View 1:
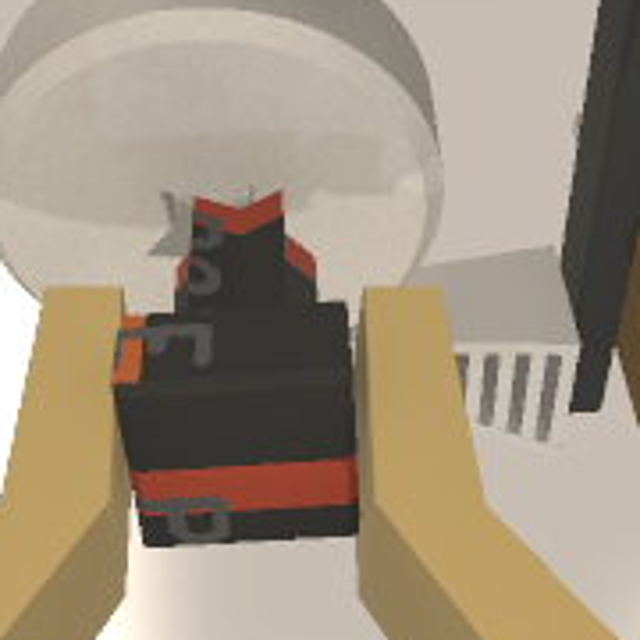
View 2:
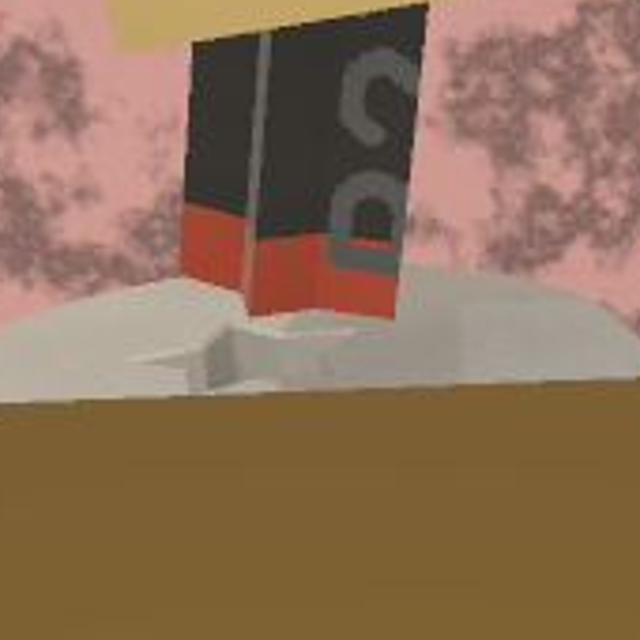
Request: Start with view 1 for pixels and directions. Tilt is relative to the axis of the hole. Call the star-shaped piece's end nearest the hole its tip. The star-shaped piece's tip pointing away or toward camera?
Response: away
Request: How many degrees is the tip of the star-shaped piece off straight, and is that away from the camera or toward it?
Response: 9°, away from the camera
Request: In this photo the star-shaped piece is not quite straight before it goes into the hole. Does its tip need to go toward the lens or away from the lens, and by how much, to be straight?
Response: Toward the lens, 9°
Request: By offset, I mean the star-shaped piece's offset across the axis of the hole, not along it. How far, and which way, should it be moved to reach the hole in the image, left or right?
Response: 3.5 mm left
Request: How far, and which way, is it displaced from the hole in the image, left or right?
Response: 3.5 mm right
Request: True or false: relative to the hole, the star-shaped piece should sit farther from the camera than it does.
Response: True
